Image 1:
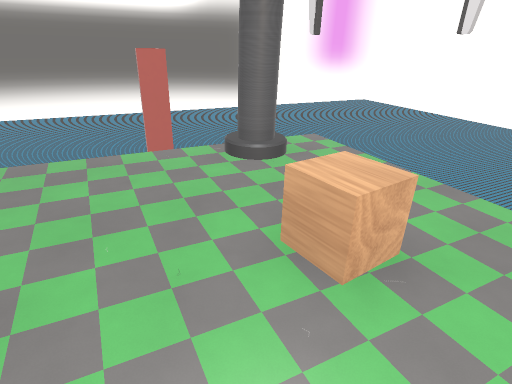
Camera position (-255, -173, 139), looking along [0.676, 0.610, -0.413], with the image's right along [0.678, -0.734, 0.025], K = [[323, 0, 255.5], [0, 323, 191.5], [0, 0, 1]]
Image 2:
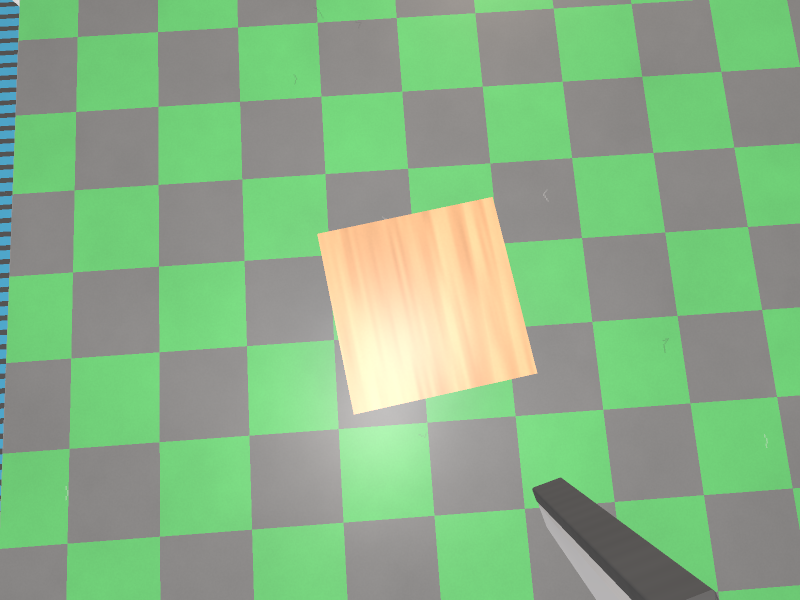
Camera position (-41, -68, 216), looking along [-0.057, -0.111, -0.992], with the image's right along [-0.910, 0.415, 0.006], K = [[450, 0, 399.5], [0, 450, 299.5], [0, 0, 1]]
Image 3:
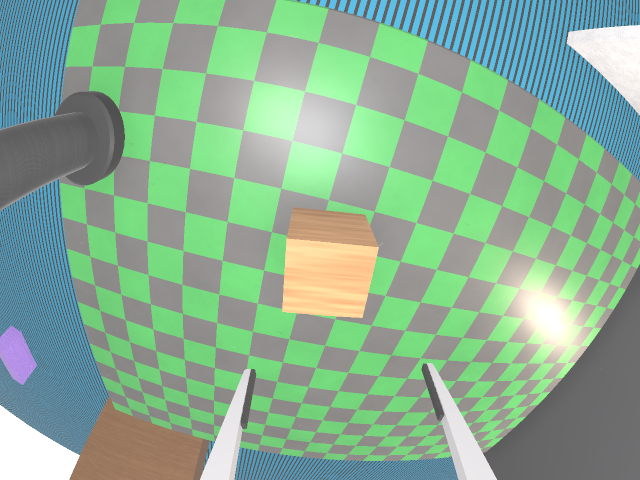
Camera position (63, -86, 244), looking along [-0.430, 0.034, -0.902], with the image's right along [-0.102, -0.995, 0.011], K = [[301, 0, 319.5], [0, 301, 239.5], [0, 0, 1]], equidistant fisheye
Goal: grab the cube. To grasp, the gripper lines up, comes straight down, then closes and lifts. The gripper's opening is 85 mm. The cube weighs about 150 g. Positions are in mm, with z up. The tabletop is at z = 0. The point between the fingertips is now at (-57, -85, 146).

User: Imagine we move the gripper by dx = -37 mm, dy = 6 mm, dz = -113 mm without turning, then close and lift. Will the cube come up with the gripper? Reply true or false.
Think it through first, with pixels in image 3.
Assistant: Open fingertips: (278, 298) and (375, 297)
Their height above the table: 34 mm
Way in: clear.
The fingers overlap it by 29 mm from their tips.
They meet a corner or a slope.
That's too steep for friction to hold.
Answer: false
